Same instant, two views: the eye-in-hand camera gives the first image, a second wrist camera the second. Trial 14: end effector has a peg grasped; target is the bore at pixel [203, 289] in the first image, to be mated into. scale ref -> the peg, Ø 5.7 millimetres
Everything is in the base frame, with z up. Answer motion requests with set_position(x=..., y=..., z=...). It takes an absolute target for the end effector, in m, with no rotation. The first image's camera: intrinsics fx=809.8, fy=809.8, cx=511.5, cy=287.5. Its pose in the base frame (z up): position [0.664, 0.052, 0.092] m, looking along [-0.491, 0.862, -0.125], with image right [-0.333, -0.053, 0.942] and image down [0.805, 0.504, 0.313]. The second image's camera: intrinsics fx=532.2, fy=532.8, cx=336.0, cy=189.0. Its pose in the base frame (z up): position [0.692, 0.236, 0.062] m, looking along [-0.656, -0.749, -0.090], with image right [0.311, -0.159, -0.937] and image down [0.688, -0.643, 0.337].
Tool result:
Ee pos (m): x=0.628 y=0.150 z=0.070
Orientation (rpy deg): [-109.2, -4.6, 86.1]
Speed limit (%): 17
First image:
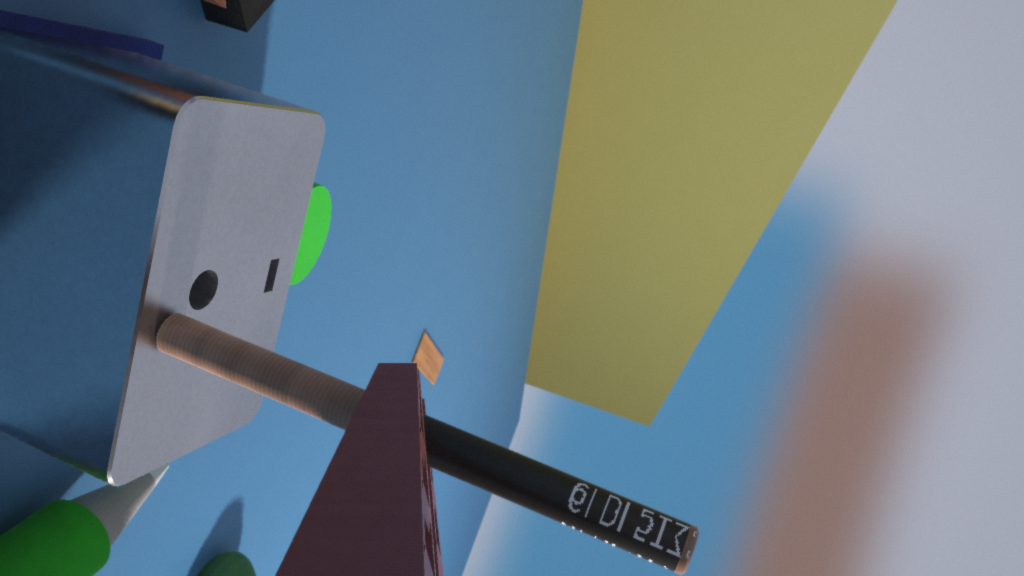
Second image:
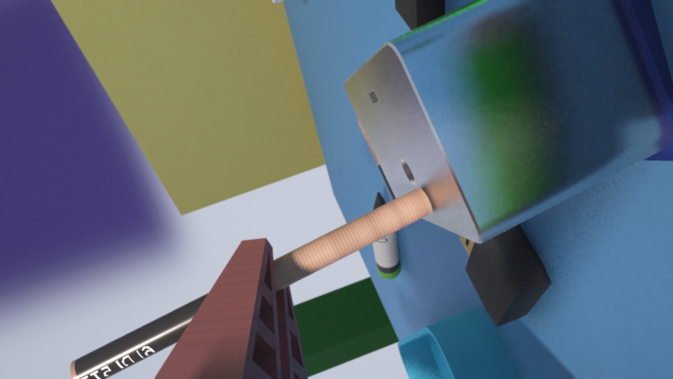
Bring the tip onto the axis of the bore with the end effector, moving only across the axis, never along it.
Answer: set_position(x=0.620, y=0.151, z=0.071)
